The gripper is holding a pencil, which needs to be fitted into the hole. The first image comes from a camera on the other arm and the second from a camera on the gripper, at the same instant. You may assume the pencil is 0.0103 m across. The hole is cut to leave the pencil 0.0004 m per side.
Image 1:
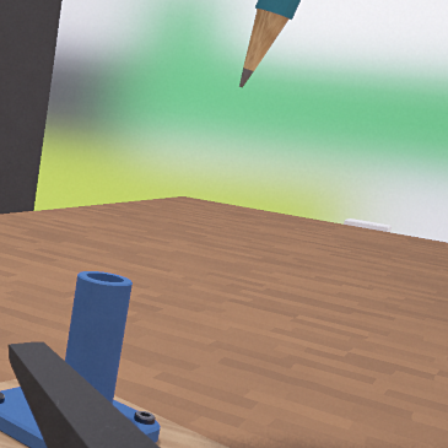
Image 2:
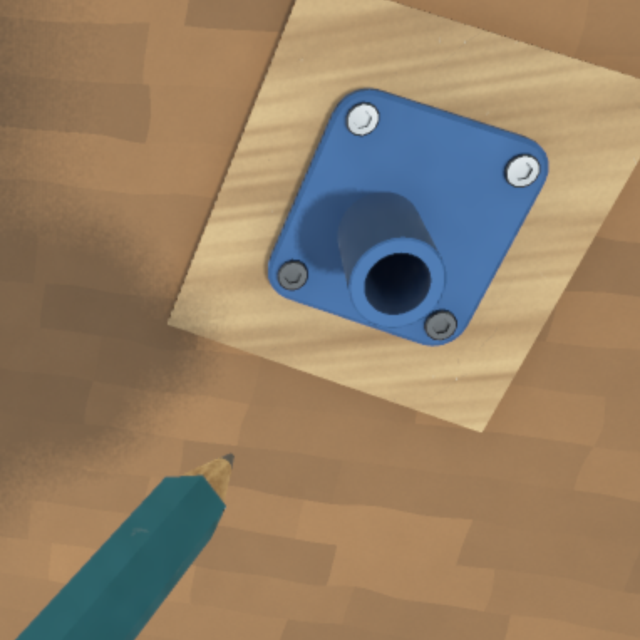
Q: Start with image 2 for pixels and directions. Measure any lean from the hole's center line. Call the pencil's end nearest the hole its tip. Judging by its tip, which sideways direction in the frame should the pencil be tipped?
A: Left
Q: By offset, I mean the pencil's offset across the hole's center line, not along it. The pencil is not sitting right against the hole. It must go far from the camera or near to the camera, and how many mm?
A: Near to the camera, by 5 mm.
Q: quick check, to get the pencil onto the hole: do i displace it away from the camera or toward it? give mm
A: toward the camera, 5 mm
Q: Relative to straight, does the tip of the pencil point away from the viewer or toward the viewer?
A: away
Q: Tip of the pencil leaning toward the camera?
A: No
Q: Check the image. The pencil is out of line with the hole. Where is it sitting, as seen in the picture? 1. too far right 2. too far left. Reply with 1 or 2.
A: 2
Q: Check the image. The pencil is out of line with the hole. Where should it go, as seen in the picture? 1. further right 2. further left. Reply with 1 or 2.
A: 1
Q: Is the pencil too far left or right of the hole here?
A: left
